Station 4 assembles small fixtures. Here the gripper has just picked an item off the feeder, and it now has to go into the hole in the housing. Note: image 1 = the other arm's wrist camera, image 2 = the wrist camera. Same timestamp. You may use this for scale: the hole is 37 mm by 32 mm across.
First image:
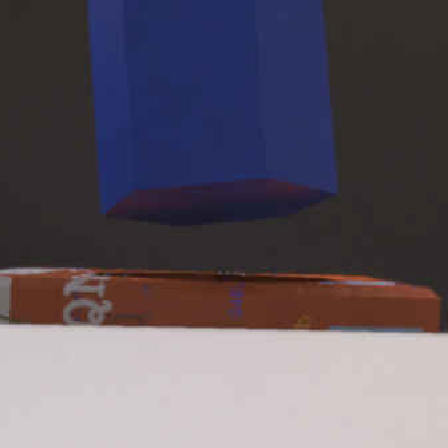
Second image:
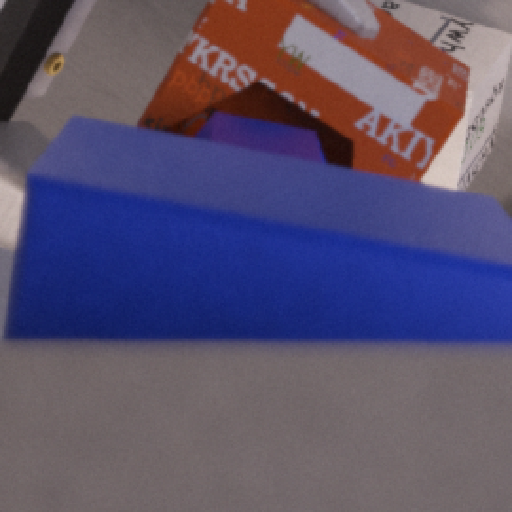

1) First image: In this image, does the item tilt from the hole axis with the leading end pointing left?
No
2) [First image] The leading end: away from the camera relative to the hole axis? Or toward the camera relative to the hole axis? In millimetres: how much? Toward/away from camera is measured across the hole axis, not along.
Away, 0.6 mm
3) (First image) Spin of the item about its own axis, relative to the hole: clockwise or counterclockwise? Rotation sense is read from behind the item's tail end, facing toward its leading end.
Counterclockwise
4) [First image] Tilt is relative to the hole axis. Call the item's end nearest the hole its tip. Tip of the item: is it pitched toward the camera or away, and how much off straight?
Toward, 8°
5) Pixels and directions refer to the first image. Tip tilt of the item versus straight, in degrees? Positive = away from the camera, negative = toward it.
-8°
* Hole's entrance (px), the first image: [216, 276]
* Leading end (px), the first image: [218, 204]
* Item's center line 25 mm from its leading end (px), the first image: [205, 22]
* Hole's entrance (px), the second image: [256, 190]
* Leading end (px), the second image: [249, 205]
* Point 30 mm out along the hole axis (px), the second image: [221, 234]
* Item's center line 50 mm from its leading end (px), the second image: [248, 296]
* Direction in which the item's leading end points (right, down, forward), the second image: [-0.07, -0.30, 0.95]
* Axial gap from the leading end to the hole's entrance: 9.6 mm
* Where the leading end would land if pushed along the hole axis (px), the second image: [259, 192]
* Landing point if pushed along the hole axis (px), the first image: [216, 276]
